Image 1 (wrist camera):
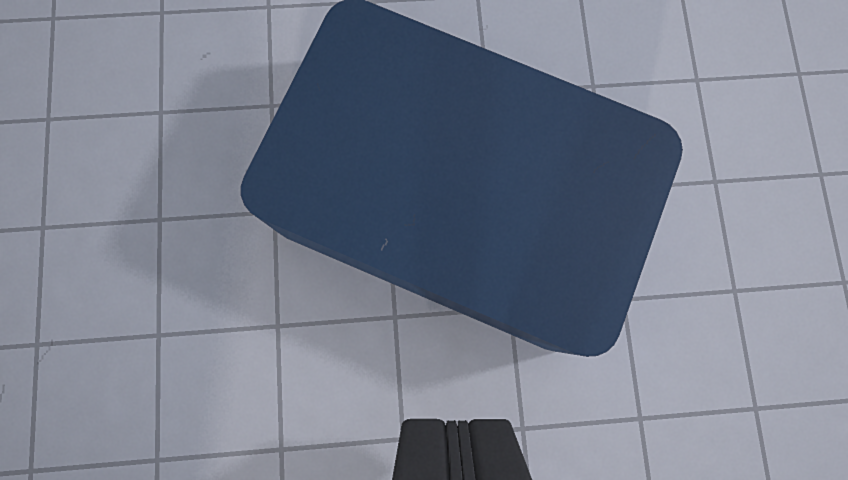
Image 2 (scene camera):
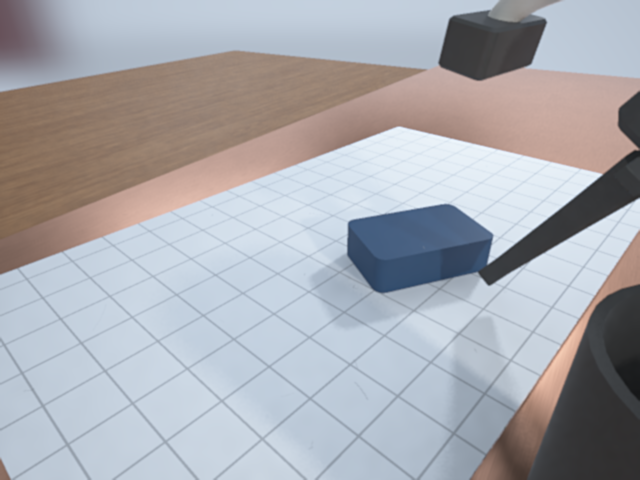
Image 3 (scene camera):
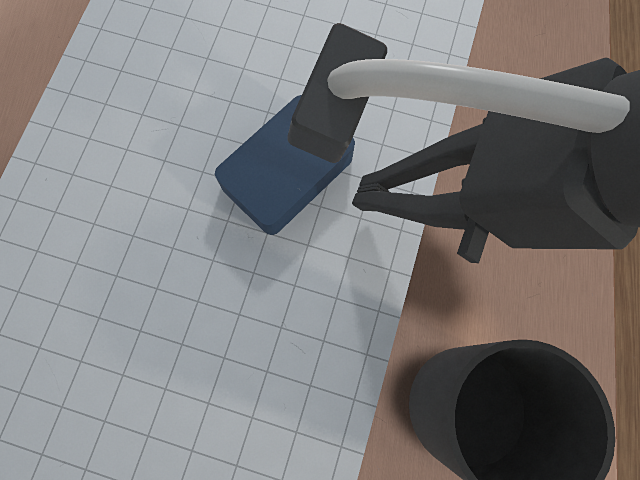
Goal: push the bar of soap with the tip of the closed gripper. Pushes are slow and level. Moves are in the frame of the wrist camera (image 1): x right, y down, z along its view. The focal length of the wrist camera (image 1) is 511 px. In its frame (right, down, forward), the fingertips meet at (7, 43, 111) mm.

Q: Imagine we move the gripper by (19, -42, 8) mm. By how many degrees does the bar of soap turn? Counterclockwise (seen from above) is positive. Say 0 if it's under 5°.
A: 23
